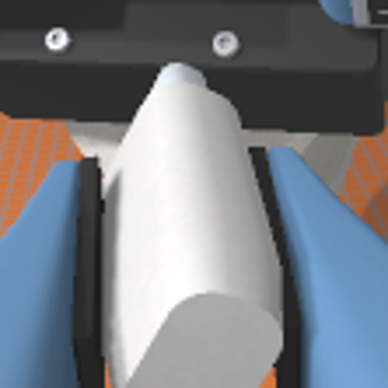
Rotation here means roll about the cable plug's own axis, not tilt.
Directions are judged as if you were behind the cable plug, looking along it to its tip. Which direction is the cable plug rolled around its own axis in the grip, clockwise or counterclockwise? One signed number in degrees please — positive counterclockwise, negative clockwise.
-30

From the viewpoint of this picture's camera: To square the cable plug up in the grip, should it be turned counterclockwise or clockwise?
counterclockwise
